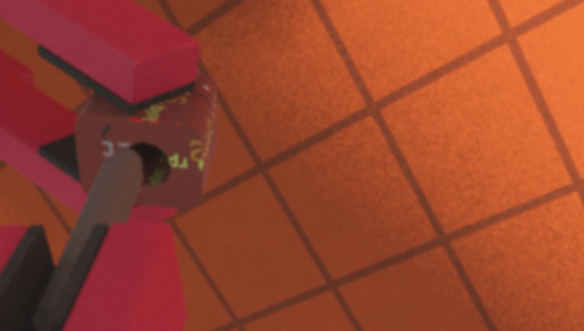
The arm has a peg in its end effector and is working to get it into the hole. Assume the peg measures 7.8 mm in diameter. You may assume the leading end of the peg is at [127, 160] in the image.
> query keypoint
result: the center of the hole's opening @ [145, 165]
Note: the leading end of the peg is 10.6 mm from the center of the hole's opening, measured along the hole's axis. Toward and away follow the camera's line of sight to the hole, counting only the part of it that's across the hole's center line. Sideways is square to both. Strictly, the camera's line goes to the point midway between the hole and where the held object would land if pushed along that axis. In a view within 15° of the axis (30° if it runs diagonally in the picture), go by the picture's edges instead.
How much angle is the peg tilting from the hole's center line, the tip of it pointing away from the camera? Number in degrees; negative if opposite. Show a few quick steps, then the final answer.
Tip at [127, 160]
10 mm back along its center line: [115, 189]
If it were straight, that would be at [116, 185]
The difference has a component of 4.2 px away from the camera
At about 4.5 px/mm, that's 4.2 / 4.5 = 0.9 mm
Its rear end leans asin(0.9 / 10) = 5° that way, so its tip points toward the camera
Answer: -5

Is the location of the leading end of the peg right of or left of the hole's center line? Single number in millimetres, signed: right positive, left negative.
-3.5

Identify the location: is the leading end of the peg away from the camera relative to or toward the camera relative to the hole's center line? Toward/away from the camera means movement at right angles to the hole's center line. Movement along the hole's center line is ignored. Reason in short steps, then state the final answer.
Tip at [127, 160], hole at [145, 165]
Gap along the axis ≈ 10.6 mm
Pushed straight in, it lands at [138, 136]
Its miss has a component of 23.8 px toward the camera
Scale that way ≈ 4.15 px/mm
Offset = 23.8 / 4.15 = 5.7 mm
Answer: Toward
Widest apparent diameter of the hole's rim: 52 px
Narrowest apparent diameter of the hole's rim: 42 px
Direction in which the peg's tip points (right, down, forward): [-0.02, -0.69, 0.72]
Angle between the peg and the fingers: 7 degrees
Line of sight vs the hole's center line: 31 degrees
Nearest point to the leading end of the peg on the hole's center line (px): [135, 190]
